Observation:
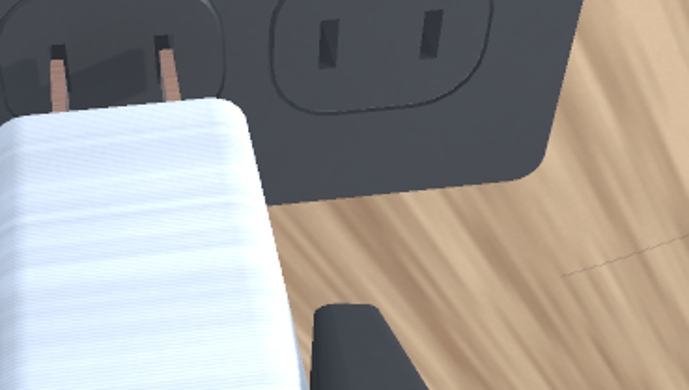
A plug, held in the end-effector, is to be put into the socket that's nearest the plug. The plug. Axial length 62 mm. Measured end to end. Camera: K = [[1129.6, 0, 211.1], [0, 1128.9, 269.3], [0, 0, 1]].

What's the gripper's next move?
It's lined up and straight, so slide it straight in.
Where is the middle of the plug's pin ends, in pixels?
[113, 74]
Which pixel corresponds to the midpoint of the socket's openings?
[112, 64]
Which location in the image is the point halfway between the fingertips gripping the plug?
[155, 349]
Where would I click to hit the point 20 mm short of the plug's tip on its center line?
[125, 187]
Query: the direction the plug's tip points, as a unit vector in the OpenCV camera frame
[-0.13, -0.72, 0.69]
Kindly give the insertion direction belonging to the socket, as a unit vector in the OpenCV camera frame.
[-0.12, -0.71, 0.69]
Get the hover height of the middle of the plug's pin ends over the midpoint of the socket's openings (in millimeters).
2
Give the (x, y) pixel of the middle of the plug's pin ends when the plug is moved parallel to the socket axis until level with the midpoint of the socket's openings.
[112, 64]
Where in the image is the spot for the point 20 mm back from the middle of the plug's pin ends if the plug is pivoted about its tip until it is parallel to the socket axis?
[125, 187]
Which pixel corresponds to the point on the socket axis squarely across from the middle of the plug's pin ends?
[113, 75]
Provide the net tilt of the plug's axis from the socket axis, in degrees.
0.1
